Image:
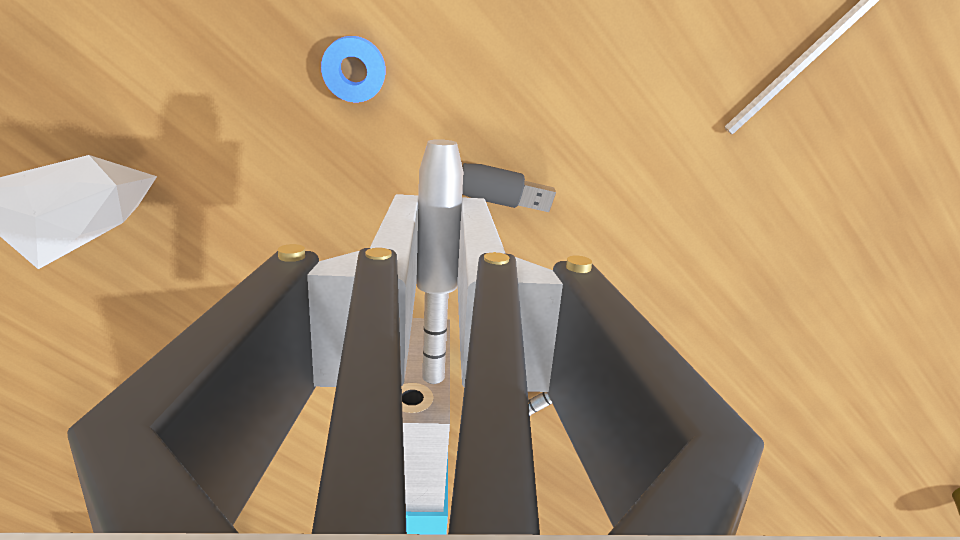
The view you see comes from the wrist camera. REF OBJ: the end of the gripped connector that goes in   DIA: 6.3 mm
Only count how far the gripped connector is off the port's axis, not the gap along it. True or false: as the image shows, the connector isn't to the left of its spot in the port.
True

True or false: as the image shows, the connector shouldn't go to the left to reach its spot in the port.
False

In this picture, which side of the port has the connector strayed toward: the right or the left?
It has strayed toward the right.

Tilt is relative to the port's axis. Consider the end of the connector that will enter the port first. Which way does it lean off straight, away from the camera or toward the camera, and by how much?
Toward the camera, 7.8°
